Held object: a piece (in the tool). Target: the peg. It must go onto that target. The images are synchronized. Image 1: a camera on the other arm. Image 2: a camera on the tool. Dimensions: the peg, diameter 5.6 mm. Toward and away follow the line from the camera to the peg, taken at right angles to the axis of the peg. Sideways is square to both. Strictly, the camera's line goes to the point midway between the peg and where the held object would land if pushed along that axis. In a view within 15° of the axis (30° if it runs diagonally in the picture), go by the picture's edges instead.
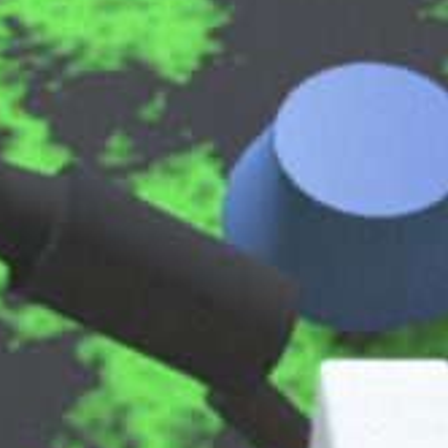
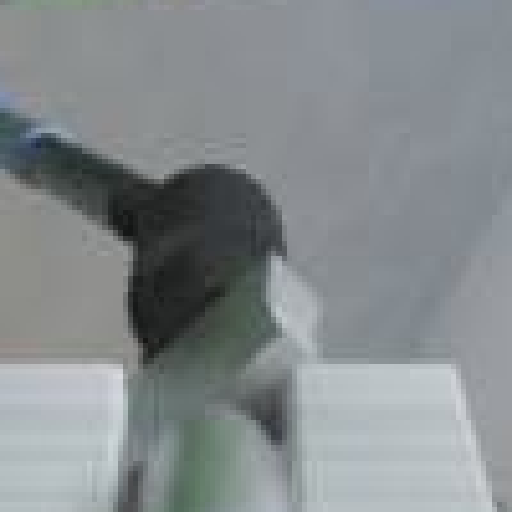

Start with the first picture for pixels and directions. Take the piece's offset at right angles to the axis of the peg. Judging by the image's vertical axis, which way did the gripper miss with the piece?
Up
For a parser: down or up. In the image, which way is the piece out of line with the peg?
up
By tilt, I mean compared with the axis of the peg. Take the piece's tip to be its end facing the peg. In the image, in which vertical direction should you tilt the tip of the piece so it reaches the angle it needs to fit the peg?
Down
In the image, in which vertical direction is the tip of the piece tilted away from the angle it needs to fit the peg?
Up
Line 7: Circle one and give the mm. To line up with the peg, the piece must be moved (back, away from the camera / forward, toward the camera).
Back, away from the camera, 3.0 mm
